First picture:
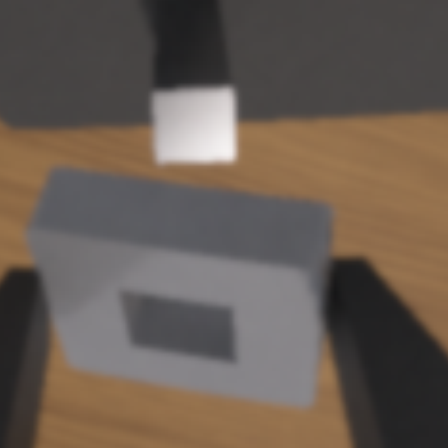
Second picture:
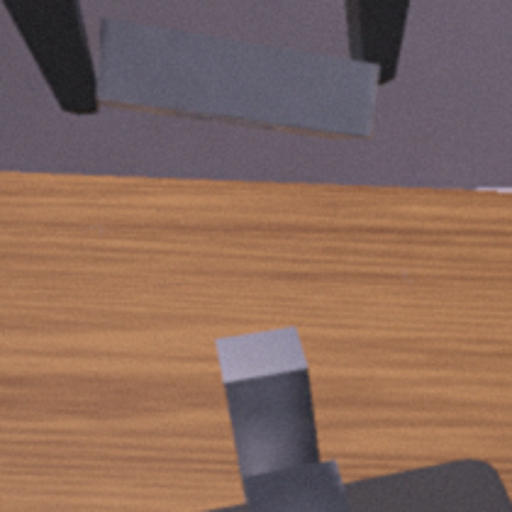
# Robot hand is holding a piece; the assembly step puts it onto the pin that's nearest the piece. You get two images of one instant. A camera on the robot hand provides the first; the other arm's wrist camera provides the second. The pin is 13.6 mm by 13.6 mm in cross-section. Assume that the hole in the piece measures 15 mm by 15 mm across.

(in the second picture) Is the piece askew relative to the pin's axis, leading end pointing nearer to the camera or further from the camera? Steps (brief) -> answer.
If it were straight, the piece would be seen about 68° from end-on
It's seen about 91° from end-on
Its tail end leans 91 - 68 = 23° further from the camera, so its leading end points nearer to the camera
=> nearer

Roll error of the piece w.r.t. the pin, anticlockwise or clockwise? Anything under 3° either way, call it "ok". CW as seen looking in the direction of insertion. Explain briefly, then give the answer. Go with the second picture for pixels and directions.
Across its leading end, its midline runs from [96, 102] to [350, 139]
Matched to the pin, that would run from [96, 102] to [350, 139]
So it's rolled about 0°
=> ok

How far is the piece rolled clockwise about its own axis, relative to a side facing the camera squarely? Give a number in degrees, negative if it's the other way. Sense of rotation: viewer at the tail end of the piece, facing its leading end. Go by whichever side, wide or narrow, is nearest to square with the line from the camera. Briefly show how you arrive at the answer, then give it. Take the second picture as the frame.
Across its leading end, its midline runs from [96, 102] to [350, 139]
Square to the camera, that would run from [97, 102] to [352, 139]
So it's rolled about 5° anticlockwise
=> -5

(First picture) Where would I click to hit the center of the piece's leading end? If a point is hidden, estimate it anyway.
[196, 264]

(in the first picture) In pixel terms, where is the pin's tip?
[193, 126]

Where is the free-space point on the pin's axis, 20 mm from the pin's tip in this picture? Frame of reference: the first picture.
[197, 181]

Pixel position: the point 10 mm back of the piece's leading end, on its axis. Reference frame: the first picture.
[179, 325]

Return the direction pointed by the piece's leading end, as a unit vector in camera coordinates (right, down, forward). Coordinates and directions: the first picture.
[0.23, -0.65, 0.72]

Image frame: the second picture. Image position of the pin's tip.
[261, 353]

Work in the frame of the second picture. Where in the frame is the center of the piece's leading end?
[228, 121]

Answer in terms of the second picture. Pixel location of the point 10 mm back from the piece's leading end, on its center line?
[234, 53]

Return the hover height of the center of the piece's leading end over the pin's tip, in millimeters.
40.9 mm

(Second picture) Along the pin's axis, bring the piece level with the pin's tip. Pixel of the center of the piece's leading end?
[264, 348]

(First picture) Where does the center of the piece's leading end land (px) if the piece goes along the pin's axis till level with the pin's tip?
[190, 134]

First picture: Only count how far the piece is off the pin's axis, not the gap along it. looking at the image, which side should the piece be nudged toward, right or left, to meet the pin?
right

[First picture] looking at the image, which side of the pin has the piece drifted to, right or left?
left
